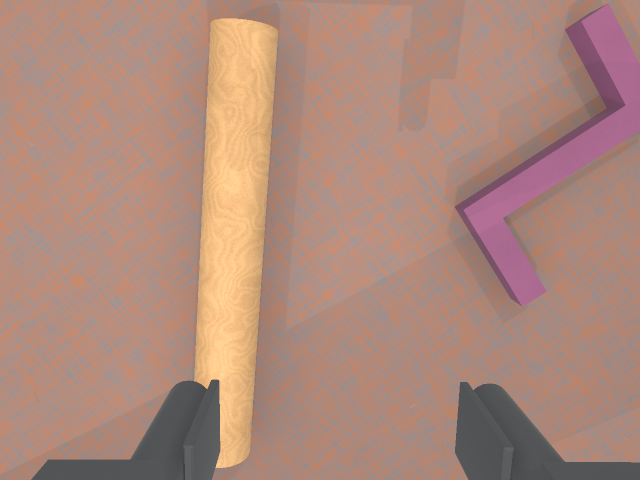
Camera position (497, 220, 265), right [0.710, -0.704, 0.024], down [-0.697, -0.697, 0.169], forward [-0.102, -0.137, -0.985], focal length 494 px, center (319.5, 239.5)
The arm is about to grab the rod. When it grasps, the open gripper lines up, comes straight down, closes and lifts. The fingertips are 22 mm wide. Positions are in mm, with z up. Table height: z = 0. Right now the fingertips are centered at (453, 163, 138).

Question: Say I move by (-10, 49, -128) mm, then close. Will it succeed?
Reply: Yes

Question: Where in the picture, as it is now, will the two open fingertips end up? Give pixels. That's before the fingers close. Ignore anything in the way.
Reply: (180, 240) and (307, 242)

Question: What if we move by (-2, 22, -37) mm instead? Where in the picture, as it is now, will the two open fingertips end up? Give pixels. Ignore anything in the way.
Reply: (188, 321) and (379, 323)

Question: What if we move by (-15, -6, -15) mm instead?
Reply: (208, 433) and (418, 435)

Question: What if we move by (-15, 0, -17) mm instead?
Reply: (196, 418) and (405, 420)

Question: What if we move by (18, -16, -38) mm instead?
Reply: (308, 354) and (493, 356)

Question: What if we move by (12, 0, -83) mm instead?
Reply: (272, 299) and (421, 301)

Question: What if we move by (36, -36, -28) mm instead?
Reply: (387, 369) and (582, 371)

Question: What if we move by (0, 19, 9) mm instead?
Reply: (160, 385) and (418, 387)
